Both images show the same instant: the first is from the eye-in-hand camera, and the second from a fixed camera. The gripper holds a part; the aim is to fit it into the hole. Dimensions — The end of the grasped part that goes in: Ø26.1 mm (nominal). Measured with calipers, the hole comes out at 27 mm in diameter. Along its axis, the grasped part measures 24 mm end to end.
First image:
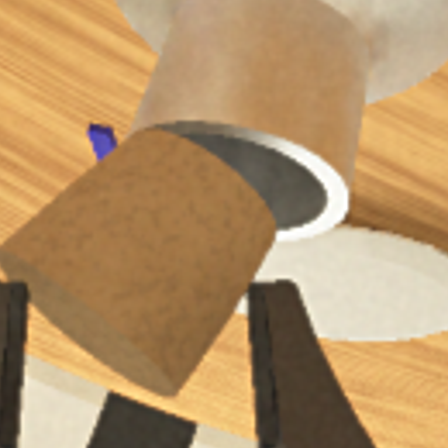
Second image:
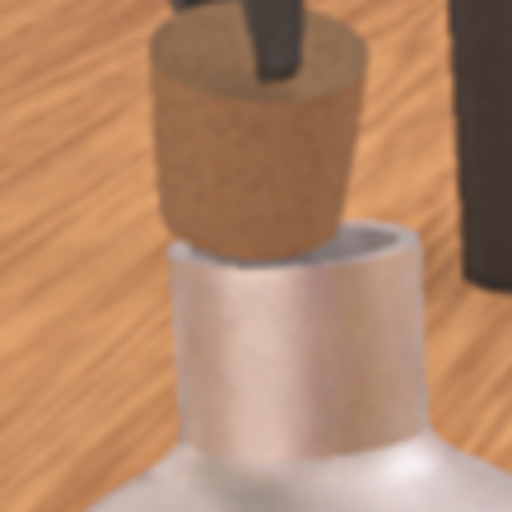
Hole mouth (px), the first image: (231, 187)
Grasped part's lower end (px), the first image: (199, 192)
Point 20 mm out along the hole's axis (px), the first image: (192, 316)
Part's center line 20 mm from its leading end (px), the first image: (100, 306)
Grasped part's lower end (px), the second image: (250, 214)
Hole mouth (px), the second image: (293, 243)
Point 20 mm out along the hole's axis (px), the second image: (285, 90)
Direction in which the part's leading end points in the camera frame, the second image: [-0.04, 0.88, 0.47]
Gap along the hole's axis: 0.005 m
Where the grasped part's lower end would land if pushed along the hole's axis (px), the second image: (252, 253)
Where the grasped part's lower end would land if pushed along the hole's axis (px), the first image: (210, 160)
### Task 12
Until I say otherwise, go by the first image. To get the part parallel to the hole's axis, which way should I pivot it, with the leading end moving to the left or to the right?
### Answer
Left
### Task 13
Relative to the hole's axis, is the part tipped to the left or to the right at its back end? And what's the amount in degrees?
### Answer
Left, 20 deg
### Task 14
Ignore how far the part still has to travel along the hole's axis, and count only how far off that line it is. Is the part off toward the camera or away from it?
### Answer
toward
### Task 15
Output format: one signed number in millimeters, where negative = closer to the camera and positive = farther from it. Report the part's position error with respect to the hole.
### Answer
-6
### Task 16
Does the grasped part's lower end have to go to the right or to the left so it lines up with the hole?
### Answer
Right
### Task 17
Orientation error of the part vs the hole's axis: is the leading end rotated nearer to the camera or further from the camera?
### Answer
Nearer
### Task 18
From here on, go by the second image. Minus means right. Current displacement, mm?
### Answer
5 mm
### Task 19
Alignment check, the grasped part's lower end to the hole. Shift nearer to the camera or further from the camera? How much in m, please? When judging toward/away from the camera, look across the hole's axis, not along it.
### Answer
Further, 0.005 m
